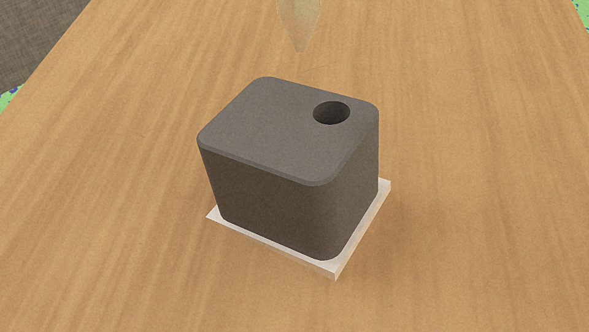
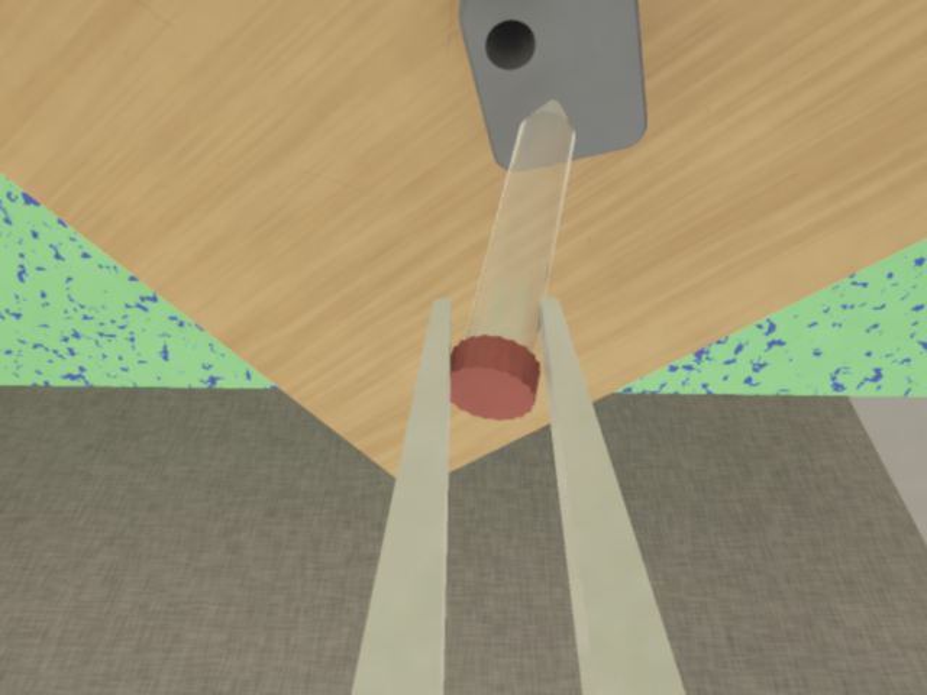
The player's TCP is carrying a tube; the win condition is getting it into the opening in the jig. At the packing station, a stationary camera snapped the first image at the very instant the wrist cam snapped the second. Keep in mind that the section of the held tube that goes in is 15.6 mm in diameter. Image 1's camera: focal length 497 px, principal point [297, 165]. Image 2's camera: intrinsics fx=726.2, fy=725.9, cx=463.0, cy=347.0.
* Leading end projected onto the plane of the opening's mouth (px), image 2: [544, 53]
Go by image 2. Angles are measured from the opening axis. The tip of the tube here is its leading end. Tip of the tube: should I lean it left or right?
Left.
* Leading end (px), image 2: [553, 106]
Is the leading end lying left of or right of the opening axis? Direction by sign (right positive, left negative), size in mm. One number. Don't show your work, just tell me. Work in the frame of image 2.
10.3
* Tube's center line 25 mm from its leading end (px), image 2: [541, 160]
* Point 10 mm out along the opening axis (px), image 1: [329, 93]
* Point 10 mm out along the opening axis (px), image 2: [511, 59]
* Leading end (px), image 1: [300, 50]
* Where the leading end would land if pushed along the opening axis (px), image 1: [309, 123]
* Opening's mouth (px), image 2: [510, 45]
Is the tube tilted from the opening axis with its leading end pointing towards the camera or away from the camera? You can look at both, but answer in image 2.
Towards
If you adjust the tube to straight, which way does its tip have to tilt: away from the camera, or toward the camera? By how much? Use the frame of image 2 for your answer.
Away from the camera, 4.9 degrees
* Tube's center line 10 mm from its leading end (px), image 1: [299, 23]
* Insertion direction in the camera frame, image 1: [0.10, 0.71, 0.69]
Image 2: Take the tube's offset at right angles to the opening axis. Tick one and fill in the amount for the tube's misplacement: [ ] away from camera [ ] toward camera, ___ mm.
Away from camera, 4.6 mm
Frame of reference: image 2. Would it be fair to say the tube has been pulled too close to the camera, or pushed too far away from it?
pushed
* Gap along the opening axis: 34.8 mm
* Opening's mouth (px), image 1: [331, 112]
